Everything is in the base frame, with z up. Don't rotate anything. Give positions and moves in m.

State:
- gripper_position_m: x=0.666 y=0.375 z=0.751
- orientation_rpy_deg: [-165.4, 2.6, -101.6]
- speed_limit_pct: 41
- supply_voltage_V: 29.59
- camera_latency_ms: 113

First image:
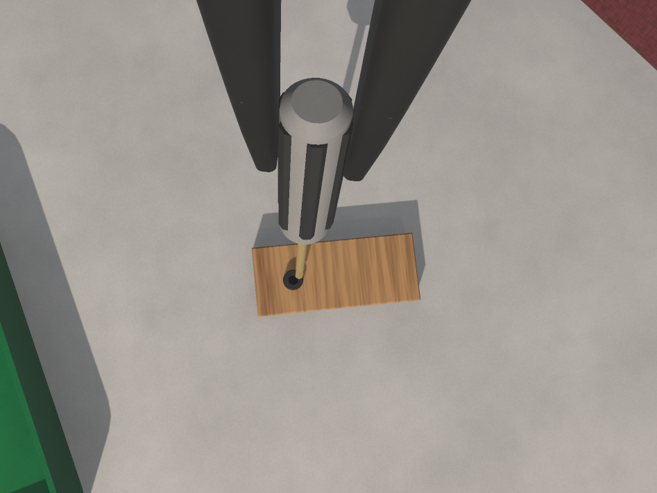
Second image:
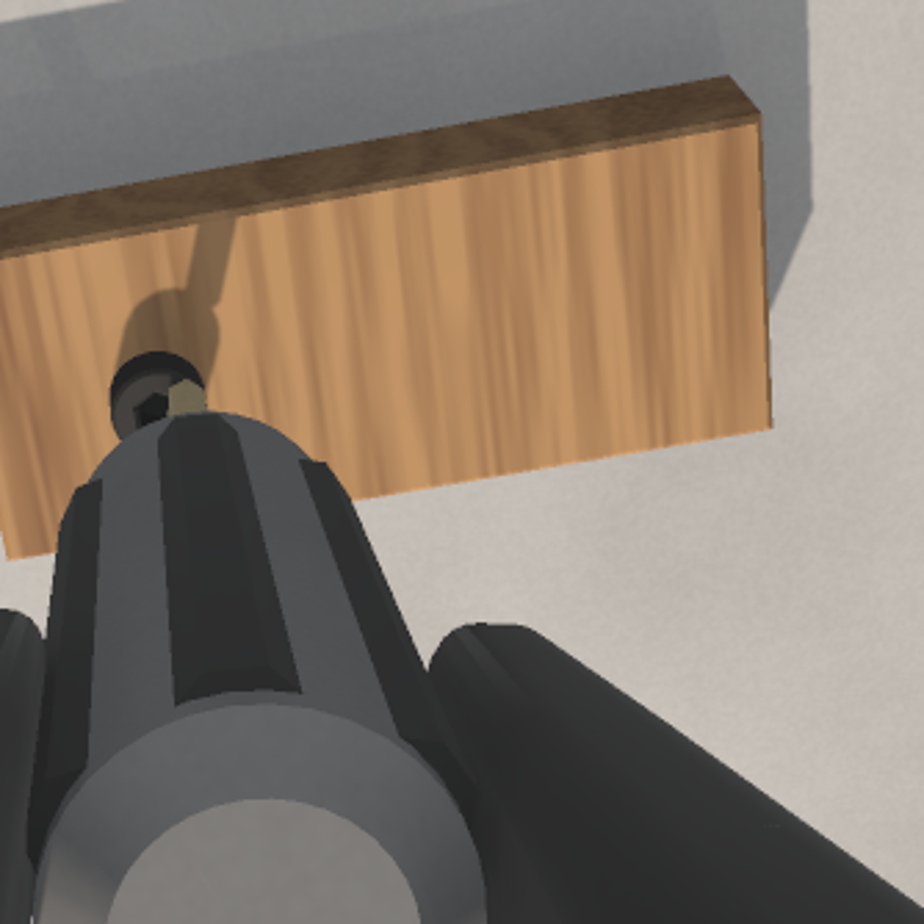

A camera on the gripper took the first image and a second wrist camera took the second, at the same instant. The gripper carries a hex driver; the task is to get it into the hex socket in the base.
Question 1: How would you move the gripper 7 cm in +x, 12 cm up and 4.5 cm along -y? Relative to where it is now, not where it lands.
x=0.070 y=-0.045 z=0.120
